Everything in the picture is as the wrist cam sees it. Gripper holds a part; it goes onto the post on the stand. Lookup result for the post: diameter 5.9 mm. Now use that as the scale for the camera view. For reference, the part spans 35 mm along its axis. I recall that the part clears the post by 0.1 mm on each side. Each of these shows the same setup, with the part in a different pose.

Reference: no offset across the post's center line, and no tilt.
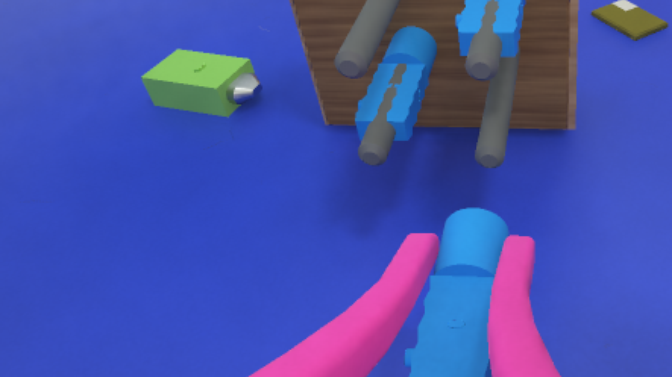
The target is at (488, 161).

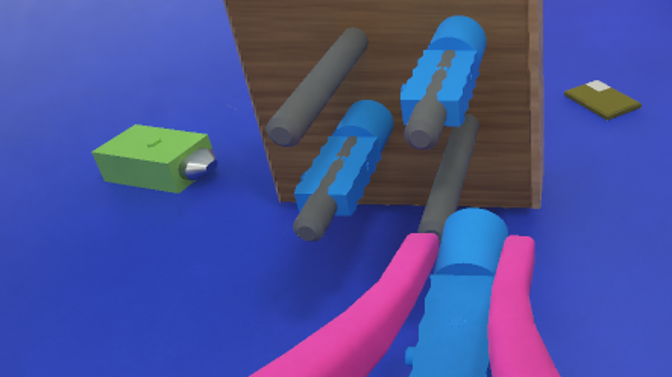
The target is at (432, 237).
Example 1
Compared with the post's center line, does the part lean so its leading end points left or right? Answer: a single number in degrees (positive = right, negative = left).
-2
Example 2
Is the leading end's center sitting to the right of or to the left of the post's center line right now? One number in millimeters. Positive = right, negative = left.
7.4
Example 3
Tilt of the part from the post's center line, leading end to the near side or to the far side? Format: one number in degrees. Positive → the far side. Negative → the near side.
-6
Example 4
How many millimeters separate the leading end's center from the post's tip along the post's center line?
3.0 mm

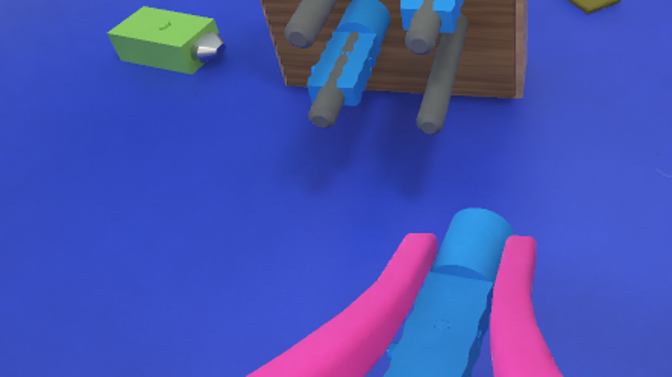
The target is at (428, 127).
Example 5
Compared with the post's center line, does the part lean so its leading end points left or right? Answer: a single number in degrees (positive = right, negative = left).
9
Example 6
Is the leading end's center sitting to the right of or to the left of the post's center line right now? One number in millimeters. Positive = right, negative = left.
14.4
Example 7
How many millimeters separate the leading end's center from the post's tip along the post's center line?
32.0 mm

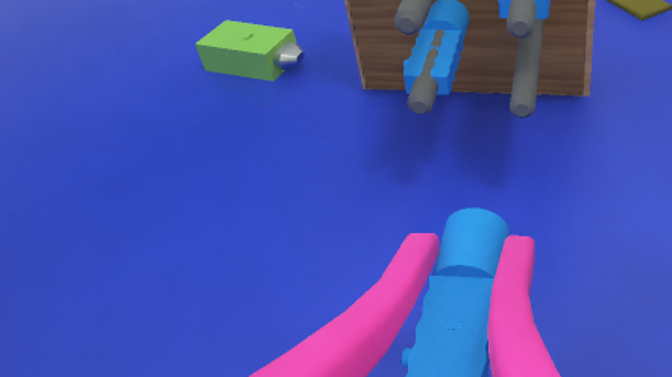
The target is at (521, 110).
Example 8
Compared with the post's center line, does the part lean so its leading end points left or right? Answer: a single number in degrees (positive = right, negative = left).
1
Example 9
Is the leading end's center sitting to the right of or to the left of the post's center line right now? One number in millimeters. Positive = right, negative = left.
-5.1
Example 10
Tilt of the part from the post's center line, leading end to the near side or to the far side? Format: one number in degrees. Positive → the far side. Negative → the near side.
-1
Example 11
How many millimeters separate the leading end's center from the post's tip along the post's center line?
42.0 mm
